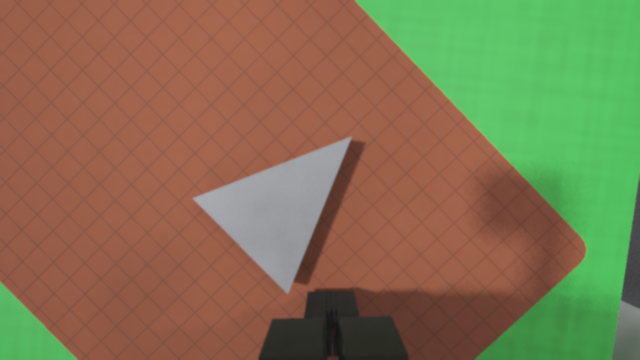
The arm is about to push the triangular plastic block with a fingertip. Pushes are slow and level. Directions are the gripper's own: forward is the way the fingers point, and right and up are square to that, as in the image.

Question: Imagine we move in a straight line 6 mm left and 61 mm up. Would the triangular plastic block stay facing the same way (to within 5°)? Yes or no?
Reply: No

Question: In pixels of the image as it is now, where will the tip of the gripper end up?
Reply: [314, 182]

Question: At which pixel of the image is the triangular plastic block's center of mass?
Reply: [279, 208]

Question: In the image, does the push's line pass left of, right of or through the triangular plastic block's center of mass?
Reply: Right of it
